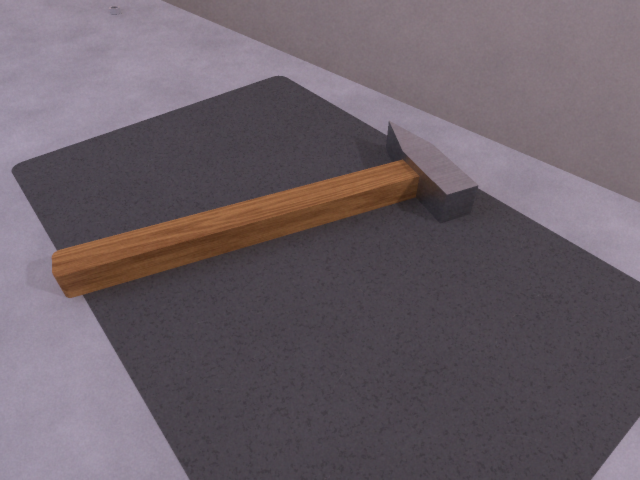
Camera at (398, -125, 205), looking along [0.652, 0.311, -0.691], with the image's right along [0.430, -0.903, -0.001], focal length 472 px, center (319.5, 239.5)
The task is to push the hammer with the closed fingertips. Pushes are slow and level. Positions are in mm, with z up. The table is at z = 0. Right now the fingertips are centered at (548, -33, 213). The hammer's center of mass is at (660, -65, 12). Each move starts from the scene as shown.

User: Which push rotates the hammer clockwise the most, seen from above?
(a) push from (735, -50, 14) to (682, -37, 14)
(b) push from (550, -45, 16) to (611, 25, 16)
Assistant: (b)
